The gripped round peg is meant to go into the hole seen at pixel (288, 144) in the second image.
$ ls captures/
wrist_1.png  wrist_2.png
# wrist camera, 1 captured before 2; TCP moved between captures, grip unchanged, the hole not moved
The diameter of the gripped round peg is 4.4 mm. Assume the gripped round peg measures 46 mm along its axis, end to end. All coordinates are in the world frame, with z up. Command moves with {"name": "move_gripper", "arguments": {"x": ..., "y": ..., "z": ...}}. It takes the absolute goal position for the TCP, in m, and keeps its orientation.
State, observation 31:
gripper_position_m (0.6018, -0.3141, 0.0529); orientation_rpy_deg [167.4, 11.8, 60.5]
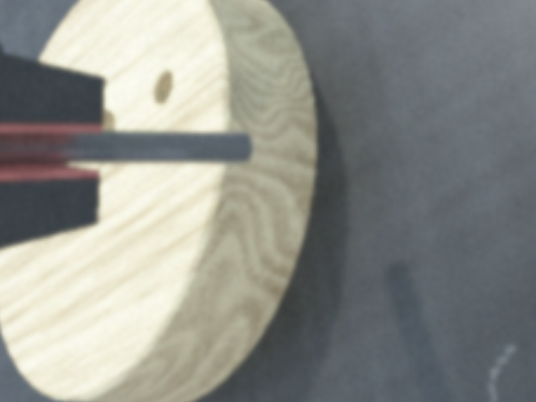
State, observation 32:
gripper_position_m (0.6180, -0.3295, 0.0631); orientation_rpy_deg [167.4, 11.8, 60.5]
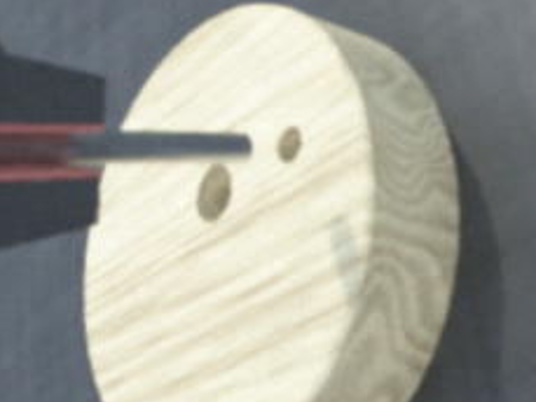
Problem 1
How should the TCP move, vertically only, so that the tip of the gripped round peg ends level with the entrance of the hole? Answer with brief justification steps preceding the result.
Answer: Now at (0.6180, -0.3295, 0.0631)
Move by (0.0000, 0.0000, -0.0119)
x: 0.6180 + 0.0000 = 0.6180
y: -0.3295 + 0.0000 = -0.3295
z: 0.0631 - 0.0119 = 0.0512
=> {"name": "move_gripper", "arguments": {"x": 0.6180, "y": -0.3295, "z": 0.0512}}
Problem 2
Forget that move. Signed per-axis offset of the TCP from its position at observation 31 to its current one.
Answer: (0.0162, -0.0154, 0.0102)
